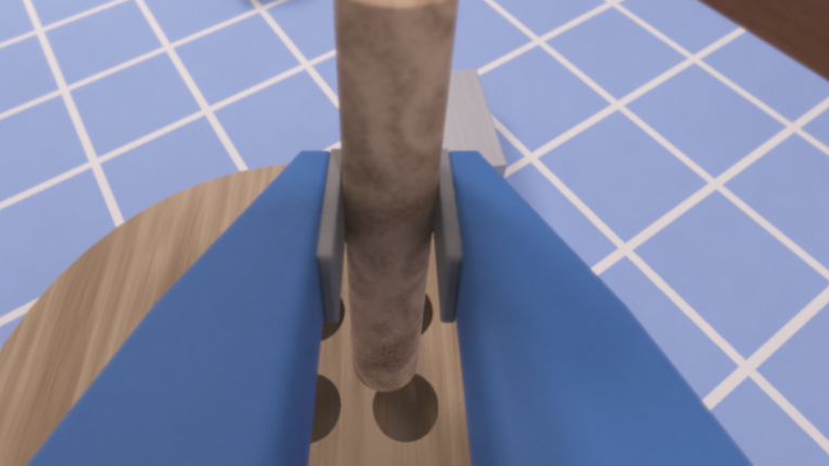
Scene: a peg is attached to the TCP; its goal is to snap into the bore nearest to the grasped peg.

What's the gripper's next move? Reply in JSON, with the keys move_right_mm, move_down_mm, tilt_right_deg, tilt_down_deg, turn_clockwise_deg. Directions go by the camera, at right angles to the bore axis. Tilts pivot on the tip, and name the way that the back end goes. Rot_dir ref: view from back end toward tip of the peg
{"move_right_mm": 4.6, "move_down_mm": 0.3, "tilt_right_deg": -3, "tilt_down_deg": 11, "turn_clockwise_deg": 0}

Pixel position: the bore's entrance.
(405, 405)

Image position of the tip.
(384, 359)

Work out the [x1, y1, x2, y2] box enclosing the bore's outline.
[372, 371, 438, 442]

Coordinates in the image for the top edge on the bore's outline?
(405, 371)

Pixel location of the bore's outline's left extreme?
(372, 405)

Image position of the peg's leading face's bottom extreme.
(384, 391)

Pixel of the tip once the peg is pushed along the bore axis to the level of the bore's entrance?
(389, 404)
